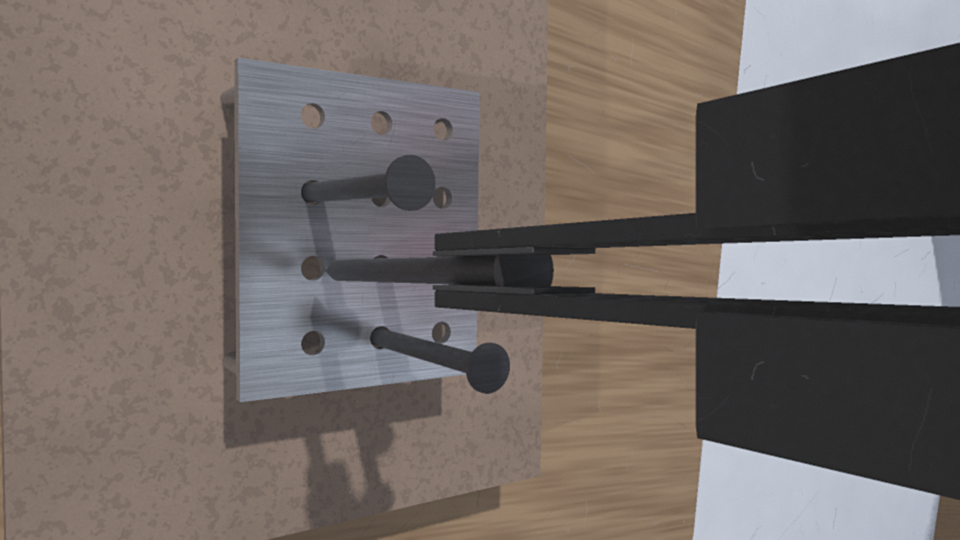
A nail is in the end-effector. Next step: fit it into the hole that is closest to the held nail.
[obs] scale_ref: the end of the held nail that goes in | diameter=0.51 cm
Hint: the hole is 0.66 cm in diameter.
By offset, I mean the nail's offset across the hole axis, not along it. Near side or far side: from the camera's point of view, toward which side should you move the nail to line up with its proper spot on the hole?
Far side

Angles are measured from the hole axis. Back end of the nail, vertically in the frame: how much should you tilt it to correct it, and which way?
2.9°, down
